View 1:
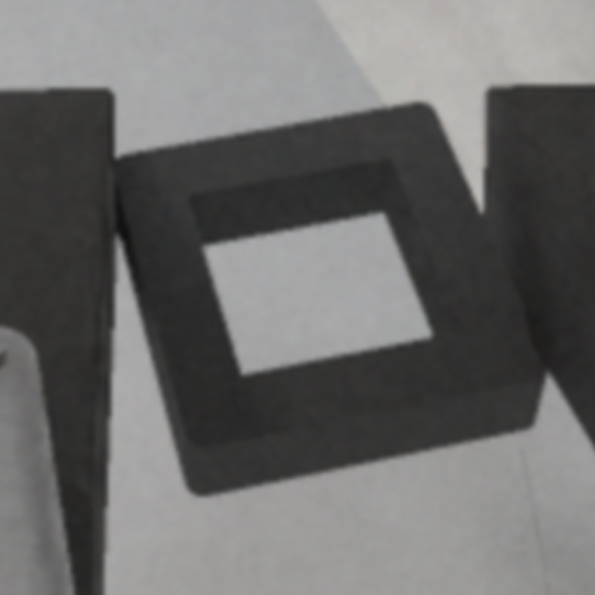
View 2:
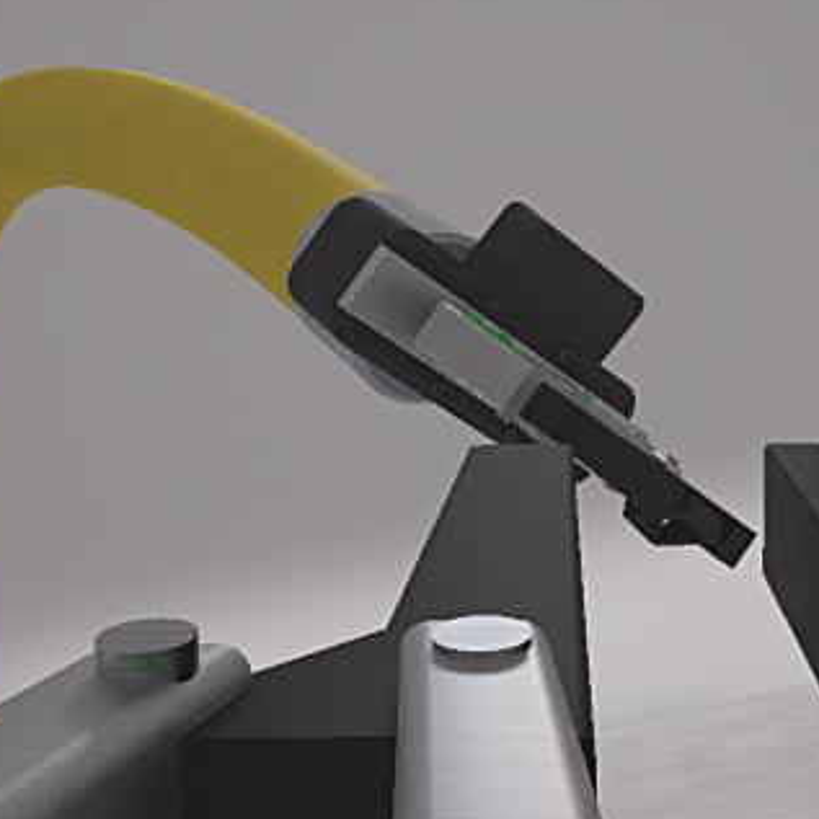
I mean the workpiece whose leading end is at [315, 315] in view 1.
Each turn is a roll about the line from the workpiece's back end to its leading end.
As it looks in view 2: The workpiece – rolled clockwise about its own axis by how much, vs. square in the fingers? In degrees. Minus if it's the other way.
12
